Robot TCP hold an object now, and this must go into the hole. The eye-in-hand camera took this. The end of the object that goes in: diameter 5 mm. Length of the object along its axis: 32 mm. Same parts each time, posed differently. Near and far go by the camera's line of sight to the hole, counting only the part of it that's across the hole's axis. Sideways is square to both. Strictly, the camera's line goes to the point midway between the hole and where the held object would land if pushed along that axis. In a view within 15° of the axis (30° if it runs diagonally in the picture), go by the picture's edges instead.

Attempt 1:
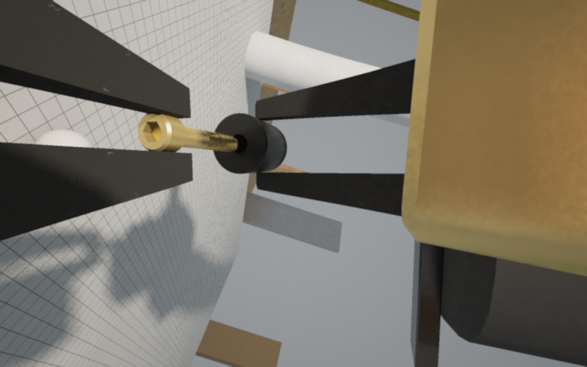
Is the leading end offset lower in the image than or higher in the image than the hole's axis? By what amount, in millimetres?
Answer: 0.5 mm lower
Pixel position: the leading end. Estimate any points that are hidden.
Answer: [231, 144]
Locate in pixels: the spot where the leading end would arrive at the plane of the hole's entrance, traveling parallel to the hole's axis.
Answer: [231, 144]

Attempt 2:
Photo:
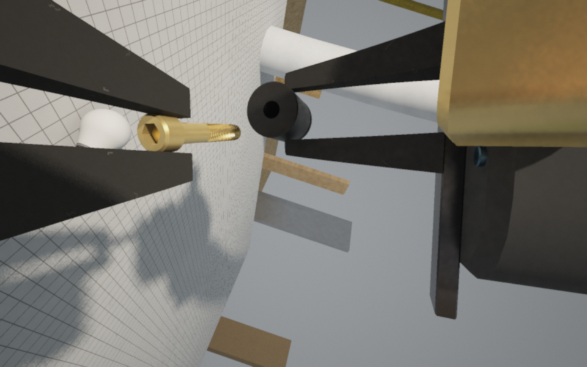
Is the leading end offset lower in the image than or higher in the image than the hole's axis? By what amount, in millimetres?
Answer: 11.3 mm lower
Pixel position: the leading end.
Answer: [234, 132]
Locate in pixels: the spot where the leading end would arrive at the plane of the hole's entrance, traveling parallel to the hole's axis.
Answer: [251, 136]

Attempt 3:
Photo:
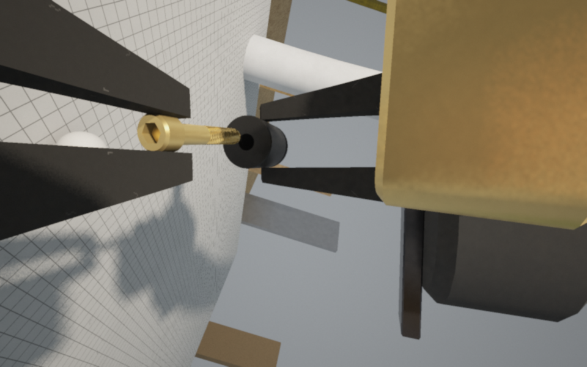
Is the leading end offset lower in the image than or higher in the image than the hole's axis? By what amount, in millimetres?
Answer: 1.0 mm higher
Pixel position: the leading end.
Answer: [233, 136]
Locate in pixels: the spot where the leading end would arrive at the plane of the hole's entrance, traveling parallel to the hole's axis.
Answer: [248, 139]

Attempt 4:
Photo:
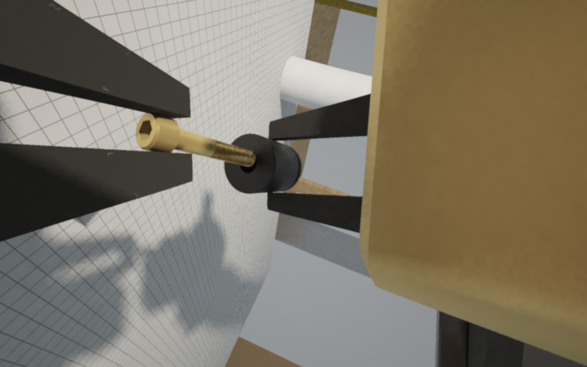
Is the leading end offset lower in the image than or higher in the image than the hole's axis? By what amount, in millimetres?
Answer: 1.5 mm higher
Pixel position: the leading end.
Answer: [249, 158]
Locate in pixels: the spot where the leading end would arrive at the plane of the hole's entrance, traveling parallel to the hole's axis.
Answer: [252, 159]

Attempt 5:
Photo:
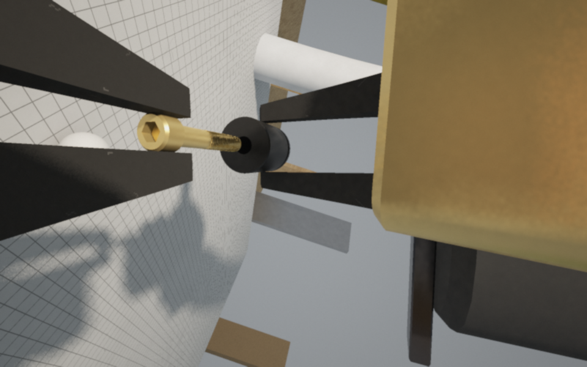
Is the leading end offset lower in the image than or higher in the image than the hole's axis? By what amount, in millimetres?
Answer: 0.0 mm
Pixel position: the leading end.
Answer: [234, 144]
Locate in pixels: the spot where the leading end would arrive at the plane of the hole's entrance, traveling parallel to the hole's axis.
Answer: [243, 145]
